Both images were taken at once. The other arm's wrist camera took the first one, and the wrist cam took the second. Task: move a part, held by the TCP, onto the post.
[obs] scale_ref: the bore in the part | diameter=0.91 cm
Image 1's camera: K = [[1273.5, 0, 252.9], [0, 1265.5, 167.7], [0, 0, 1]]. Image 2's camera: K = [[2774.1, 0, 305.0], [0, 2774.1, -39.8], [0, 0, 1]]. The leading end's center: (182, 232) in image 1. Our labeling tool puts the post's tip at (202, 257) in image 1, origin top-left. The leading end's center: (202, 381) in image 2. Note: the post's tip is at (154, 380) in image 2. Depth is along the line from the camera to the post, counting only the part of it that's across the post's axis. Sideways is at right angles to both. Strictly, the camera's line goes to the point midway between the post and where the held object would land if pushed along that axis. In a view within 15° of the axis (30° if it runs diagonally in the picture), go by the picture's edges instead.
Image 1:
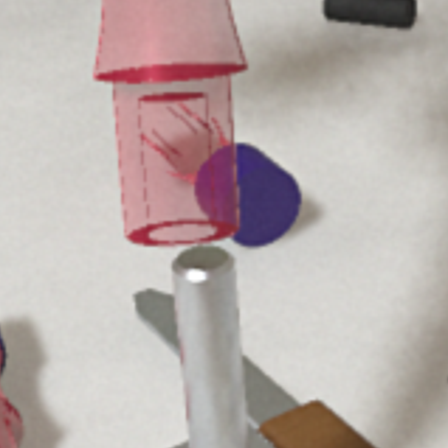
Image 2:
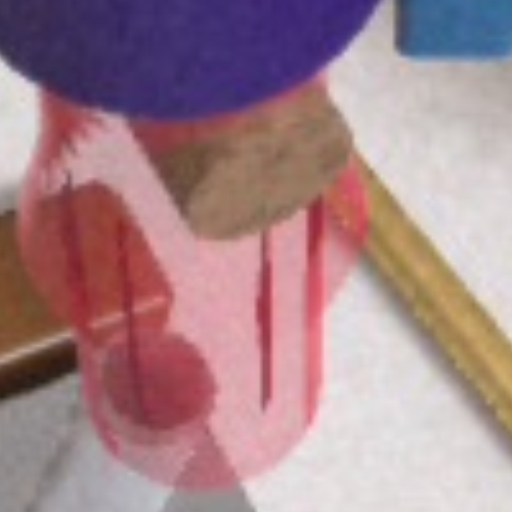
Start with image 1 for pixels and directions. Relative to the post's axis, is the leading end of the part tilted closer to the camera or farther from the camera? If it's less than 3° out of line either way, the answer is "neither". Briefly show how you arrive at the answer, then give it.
If it were straight, the part would be seen about 61° from end-on
It's seen about 76° from end-on
Its top leans 76 - 61 = 15° farther from the camera, so its leading end points closer to the camera
Answer: Closer
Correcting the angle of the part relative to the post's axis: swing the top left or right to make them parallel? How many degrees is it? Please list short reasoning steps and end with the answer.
Leading end at (182, 232)
30 mm back along its center line: (166, 10)
If it were straight, that would be at (162, 22)
The difference has a component of 4.8 px right
At about 7.88 px/mm, that's 4.8 / 7.88 = 0.6 mm
Its top leans asin(0.6 / 30) = 1° that way, so its leading end points left
Answer: 1° left
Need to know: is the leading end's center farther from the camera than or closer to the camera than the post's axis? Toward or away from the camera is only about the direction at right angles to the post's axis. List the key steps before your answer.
Image 1: leading end at (182, 232), post at (202, 257)
Image 2: leading end at (202, 381), post at (154, 380)
Let g be the gap along the axis, d the offset away from image 1's camera, and s the offset to the right in image 1
s ≈ -2.4 mm
In image 1 it looks 3.6 mm out along the axis: 0.87 g + 0.5 d = 3.6
In image 2 it looks 2.8 mm across the axis (right is positive): -0.92 d - 0.4 s = 2.8
Solving: g = 5.3 mm, d = -2.0 mm
Answer: Closer
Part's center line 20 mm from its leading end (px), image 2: (192, 226)
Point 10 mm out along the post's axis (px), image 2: (187, 312)
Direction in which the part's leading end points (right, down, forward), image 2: [0.00, 0.58, 0.81]
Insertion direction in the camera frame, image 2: [-0.25, 0.55, 0.79]
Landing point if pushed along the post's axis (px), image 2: (184, 416)
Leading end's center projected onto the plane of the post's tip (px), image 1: (185, 266)
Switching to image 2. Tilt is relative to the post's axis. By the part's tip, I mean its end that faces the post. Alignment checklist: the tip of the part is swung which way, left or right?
right
